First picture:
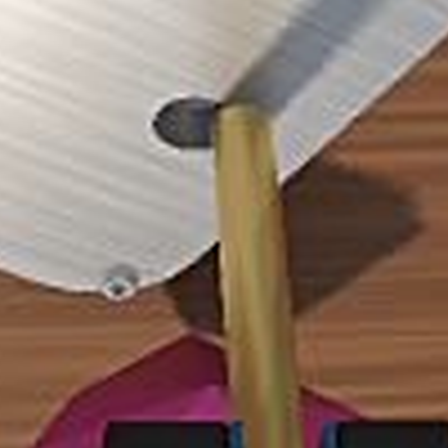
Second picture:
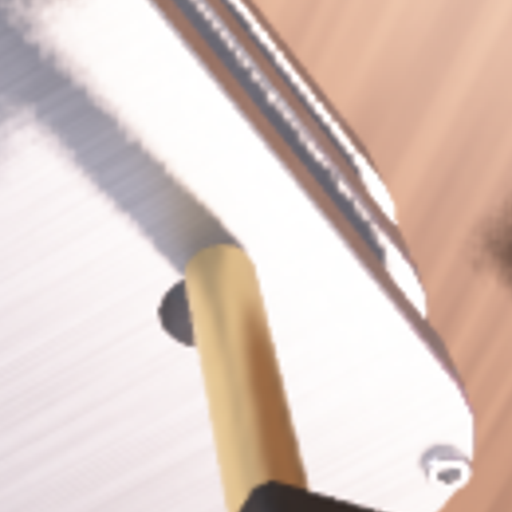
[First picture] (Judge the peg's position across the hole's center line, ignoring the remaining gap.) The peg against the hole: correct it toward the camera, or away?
away
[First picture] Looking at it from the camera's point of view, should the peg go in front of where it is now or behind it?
behind
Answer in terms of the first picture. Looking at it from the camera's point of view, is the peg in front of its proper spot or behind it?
front
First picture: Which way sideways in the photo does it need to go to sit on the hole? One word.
left
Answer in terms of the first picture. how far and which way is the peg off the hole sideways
4.5 mm right
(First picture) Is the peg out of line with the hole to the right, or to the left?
right
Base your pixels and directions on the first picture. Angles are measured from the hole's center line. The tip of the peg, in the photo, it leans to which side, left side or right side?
left
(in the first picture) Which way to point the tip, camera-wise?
Toward the camera.
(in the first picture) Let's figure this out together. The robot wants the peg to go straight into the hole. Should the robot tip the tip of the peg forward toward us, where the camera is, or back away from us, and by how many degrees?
Forward toward us, 3 degrees.
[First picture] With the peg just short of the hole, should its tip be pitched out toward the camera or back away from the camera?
Out toward the camera
